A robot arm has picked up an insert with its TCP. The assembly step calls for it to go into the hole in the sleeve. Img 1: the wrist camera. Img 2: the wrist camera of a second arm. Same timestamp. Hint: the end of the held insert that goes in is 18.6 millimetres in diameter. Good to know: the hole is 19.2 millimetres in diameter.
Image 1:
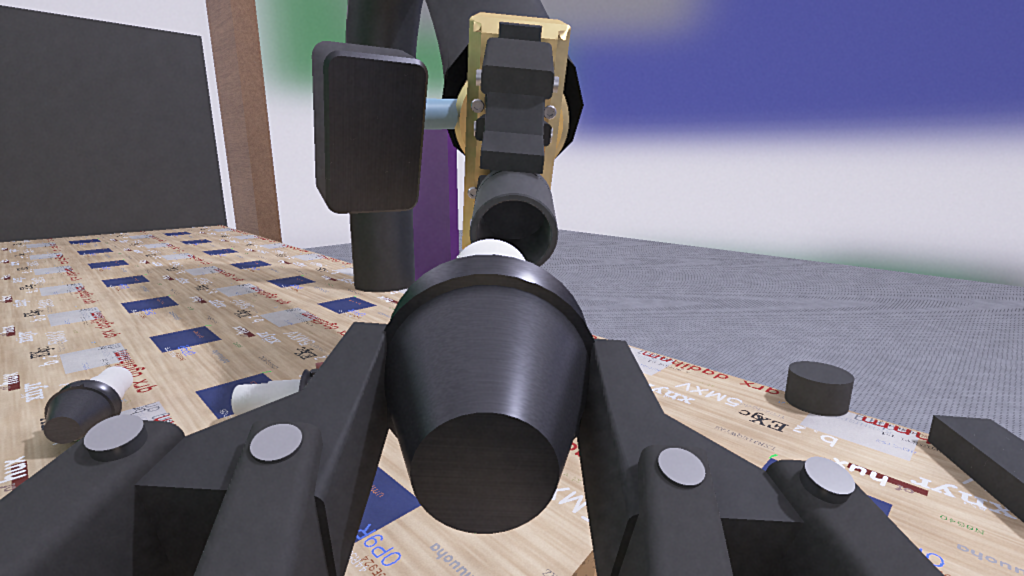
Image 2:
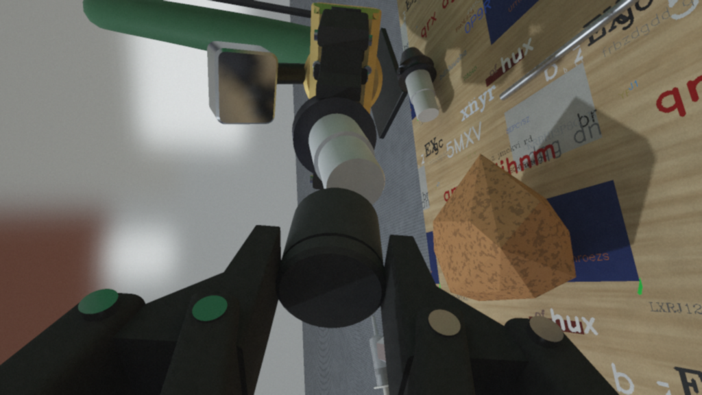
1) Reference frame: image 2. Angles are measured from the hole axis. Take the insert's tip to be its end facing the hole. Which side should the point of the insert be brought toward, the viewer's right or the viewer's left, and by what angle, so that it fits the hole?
The viewer's left, 11.0°
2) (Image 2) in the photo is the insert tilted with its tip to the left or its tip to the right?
right
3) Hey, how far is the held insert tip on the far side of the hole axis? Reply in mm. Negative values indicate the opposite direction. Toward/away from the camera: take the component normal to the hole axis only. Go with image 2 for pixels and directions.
-5.0
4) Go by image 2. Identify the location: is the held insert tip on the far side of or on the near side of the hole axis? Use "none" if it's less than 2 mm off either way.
Near side
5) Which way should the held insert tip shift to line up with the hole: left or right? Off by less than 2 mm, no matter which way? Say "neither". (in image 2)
Left
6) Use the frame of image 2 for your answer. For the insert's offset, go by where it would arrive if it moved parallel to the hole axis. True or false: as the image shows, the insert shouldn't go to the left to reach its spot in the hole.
False
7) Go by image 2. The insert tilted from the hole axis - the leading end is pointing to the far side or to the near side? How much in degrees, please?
Near side, 0.9 degrees
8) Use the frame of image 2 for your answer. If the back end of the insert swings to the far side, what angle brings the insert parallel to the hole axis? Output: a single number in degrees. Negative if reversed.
-0.9
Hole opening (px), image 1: [513, 236]
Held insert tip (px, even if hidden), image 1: [490, 276]
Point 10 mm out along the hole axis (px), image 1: [513, 253]
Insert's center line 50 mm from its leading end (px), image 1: [487, 382]
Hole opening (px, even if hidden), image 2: [335, 224]
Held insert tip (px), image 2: [355, 186]
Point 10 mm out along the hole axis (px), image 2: [337, 205]
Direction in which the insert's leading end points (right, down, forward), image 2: [0.19, 0.48, -0.86]
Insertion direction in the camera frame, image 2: [0.00, 0.50, -0.87]
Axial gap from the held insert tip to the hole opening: 13.2 mm
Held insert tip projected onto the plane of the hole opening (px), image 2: [356, 209]
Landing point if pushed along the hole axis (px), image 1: [492, 251]
